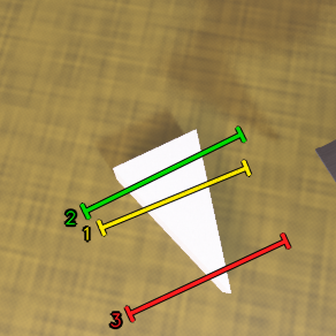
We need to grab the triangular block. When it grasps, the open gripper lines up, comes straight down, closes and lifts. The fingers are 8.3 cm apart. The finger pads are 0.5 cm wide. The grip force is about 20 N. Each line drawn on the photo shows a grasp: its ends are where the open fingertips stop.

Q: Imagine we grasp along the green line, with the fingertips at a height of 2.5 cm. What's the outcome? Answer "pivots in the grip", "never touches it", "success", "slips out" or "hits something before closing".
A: never touches it
